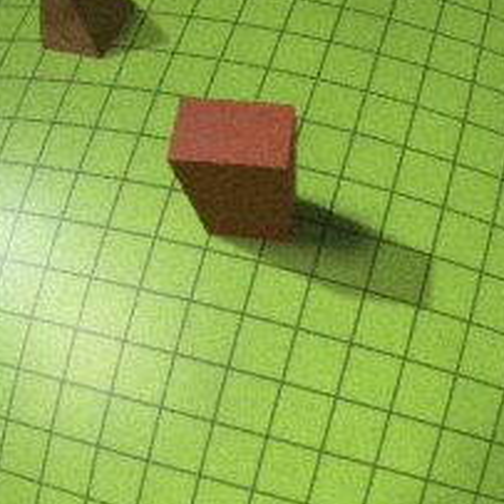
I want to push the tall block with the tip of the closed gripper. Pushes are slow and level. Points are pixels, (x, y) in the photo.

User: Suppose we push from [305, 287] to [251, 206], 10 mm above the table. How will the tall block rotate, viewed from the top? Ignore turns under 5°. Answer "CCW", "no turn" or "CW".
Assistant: CCW
